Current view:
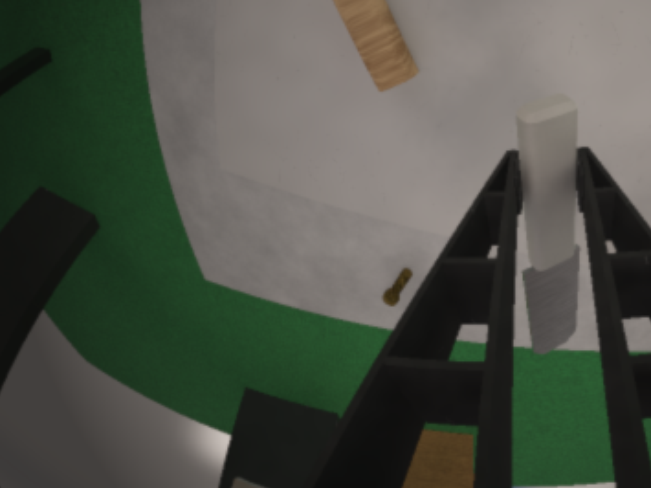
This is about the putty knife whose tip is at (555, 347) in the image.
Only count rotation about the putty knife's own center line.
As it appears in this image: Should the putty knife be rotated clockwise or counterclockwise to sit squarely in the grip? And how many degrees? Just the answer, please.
30.2 deg clockwise

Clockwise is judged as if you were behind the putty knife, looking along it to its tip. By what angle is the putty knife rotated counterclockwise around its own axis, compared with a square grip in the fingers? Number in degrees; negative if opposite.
30.2

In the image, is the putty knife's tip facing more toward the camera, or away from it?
Away

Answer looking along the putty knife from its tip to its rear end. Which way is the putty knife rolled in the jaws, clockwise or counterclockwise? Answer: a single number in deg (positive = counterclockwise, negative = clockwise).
-30.2
